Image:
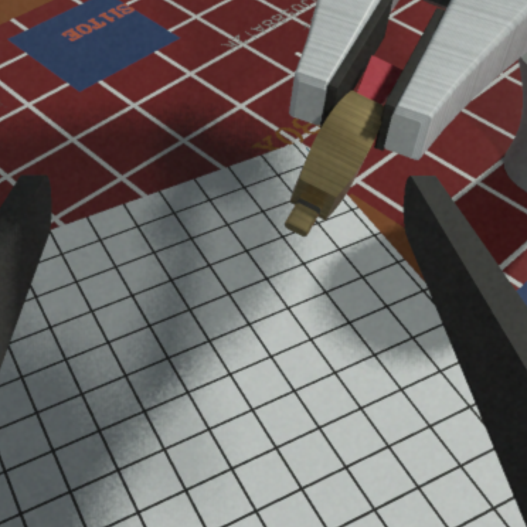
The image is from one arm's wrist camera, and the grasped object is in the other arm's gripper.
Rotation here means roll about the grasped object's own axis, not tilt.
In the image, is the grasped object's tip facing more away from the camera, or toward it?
toward

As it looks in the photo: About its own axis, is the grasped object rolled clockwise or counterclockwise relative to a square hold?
clockwise
